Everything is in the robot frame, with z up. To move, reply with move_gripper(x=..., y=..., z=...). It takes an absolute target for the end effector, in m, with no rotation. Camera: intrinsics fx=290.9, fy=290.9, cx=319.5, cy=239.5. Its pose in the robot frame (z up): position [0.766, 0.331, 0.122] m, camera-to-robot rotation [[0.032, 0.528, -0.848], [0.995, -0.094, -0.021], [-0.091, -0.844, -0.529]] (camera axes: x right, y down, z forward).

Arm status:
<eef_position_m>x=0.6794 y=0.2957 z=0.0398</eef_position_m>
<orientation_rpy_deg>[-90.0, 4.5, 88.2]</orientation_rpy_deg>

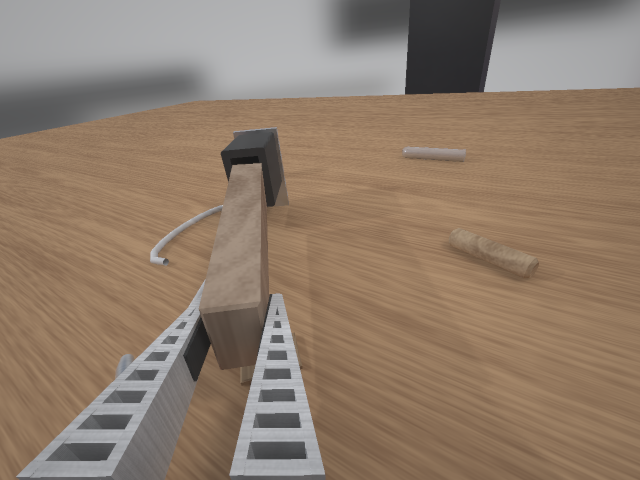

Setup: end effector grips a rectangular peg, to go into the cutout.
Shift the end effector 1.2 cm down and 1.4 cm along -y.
move_gripper(x=0.6794, y=0.2817, z=0.0278)
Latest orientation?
[-90.0, 4.5, 88.2]
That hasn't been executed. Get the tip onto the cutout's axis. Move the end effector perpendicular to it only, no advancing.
move_gripper(x=0.6793, y=0.2918, z=0.0398)
